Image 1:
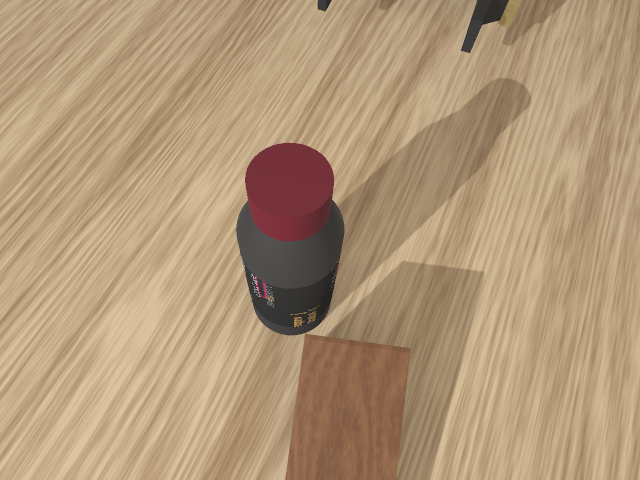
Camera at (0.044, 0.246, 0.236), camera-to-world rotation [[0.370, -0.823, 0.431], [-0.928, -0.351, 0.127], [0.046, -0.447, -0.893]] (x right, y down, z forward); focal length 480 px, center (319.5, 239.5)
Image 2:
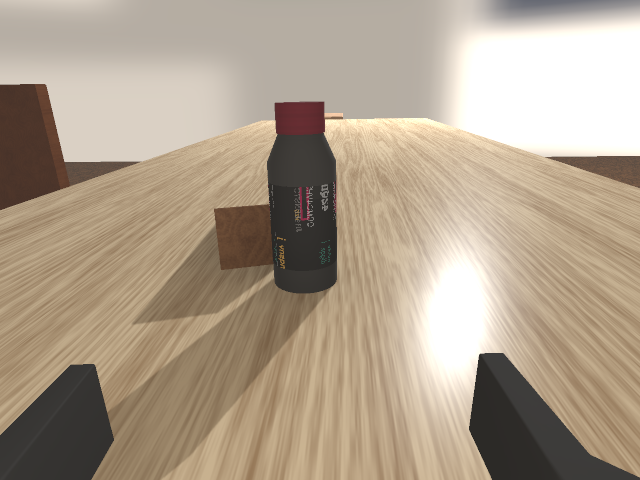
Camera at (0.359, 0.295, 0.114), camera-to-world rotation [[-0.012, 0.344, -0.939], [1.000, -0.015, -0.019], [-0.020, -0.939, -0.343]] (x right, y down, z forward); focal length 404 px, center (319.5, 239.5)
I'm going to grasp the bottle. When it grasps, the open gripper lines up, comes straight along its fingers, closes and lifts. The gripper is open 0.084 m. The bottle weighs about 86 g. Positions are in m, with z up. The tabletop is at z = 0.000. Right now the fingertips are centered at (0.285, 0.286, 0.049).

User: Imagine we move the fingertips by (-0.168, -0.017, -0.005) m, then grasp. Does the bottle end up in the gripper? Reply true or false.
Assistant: true

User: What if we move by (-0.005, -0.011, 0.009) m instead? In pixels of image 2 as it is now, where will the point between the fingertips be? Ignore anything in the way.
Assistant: (241, 352)

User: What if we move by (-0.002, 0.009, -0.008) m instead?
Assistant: (330, 419)
